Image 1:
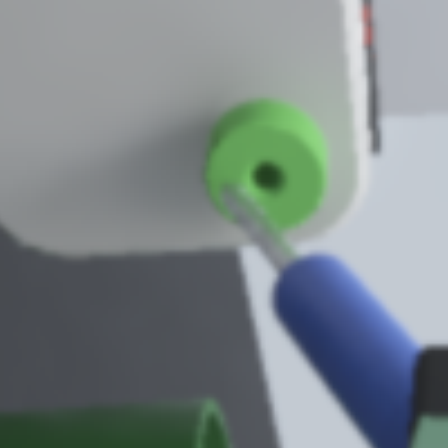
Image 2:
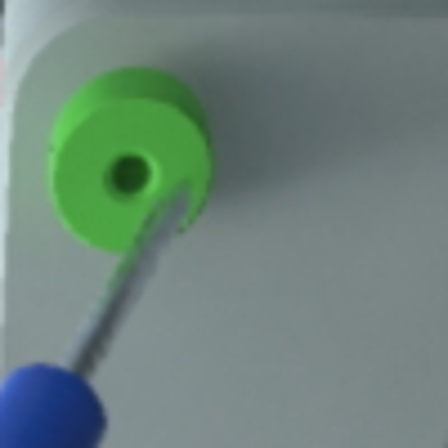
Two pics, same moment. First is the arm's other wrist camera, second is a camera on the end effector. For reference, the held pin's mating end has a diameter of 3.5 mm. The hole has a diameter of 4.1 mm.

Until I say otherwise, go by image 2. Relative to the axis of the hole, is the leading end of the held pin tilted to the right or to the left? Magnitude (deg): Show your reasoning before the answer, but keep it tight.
Leading end at (188, 179)
30 mm back along its center line: (93, 342)
If it were straight, that would be at (205, 318)
The difference has a component of 114.7 px to the left
At about 11.28 px/mm, that's 114.7 / 11.28 = 10.2 mm
Its tail end leans asin(10.2 / 30) = 20° that way, so its leading end points to the right
=> 20° right
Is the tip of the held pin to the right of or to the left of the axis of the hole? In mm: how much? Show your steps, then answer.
Leading end at (188, 179), hole at (131, 177)
Gap along the axis ≈ 0.2 mm
Pushed straight in, it lands at (188, 178)
Its miss has a component of 56.6 px to the right
Scale that way ≈ 10.07 px/mm
Offset = 56.6 / 10.07 = 5.6 mm
=> 5.6 mm right
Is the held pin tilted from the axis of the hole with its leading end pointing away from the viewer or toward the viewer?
Toward
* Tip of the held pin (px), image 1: (223, 183)
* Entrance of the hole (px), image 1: (265, 180)
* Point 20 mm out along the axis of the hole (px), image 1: (259, 253)
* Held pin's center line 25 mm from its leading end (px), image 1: (274, 246)
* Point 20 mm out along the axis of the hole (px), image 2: (137, 266)
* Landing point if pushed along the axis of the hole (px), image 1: (223, 182)
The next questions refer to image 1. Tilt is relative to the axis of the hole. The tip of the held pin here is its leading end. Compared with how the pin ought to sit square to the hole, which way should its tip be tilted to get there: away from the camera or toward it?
Toward it
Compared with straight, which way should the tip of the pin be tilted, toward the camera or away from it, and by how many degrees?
Toward the camera, 11°
